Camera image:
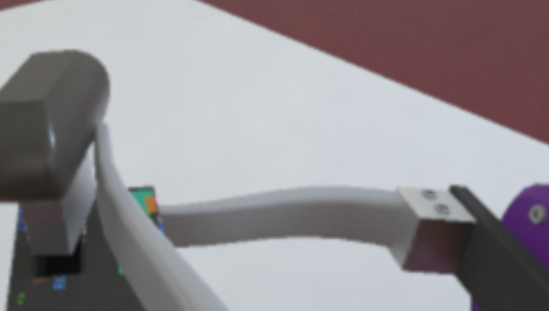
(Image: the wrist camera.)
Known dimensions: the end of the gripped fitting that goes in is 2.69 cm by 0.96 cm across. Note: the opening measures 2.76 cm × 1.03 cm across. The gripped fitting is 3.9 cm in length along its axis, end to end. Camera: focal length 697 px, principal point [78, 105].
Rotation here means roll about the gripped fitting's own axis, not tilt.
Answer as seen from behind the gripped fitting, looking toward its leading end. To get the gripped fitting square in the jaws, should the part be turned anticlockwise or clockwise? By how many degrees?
15.1 degrees anticlockwise

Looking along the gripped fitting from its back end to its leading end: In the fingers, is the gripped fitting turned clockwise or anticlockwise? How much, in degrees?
15.1 degrees clockwise

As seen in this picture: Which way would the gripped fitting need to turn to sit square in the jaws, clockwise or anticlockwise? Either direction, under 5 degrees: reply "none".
anticlockwise
